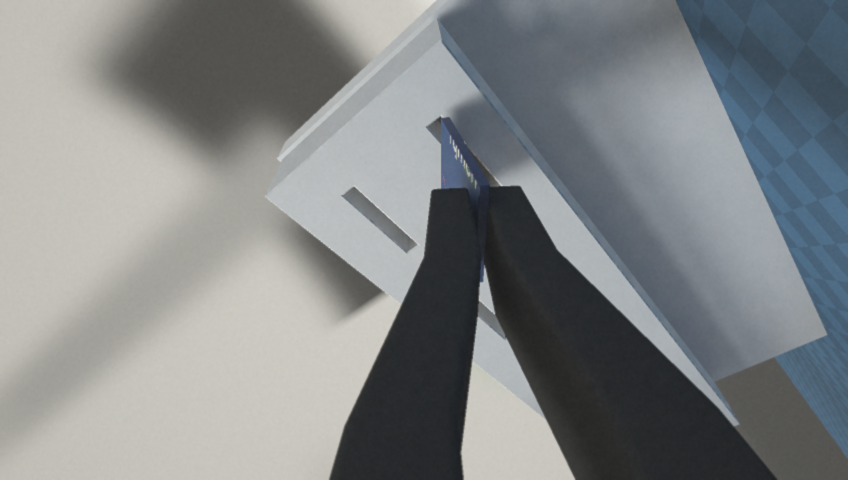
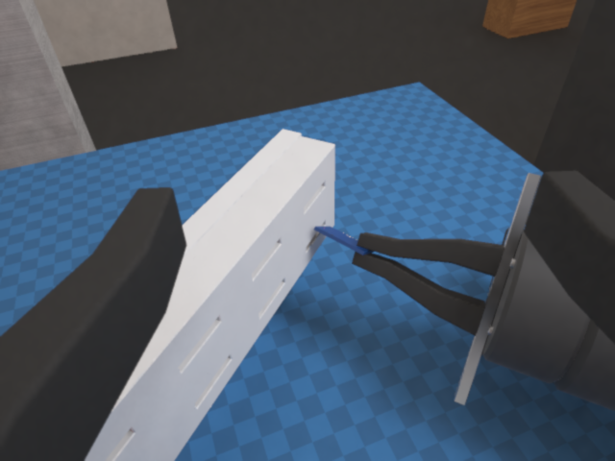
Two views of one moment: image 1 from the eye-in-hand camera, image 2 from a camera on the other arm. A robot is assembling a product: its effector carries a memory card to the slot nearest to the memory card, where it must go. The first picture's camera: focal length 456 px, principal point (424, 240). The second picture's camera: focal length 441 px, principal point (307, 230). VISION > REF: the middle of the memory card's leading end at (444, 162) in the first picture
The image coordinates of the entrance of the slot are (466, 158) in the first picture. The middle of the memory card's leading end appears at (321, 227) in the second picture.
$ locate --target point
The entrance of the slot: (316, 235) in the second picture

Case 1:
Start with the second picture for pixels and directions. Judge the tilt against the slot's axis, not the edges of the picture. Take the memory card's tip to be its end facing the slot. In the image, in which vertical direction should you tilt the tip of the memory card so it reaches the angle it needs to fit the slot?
Down

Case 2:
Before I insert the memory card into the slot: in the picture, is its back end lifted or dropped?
Dropped

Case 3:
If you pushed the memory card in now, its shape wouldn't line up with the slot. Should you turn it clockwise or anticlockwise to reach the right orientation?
Turn it anticlockwise.

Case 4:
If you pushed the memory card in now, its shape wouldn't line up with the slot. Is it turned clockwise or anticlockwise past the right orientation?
It's turned clockwise past it.

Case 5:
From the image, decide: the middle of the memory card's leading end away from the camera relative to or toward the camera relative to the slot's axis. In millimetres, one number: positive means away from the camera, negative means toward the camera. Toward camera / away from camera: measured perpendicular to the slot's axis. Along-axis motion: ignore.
-0.6

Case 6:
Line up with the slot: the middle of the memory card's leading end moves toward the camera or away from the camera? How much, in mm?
0.6 mm away
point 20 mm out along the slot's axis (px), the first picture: (475, 200)
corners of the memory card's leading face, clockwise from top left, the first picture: (440, 117), (449, 116), (448, 202), (441, 203)
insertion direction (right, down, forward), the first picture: [-0.03, -0.60, 0.80]
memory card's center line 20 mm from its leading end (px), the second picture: (351, 242)
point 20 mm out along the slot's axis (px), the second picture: (347, 245)
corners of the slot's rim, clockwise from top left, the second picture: (325, 220), (325, 225), (306, 252), (306, 247)
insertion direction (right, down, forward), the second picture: [-0.89, -0.28, 0.35]
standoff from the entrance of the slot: 1.9 mm
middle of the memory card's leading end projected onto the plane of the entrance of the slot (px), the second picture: (318, 226)
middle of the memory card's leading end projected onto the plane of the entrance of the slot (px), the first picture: (444, 159)

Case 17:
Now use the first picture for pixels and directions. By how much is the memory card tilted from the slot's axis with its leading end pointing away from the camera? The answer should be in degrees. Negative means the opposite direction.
-2

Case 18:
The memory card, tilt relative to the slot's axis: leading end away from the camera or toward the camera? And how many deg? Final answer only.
2 degrees toward
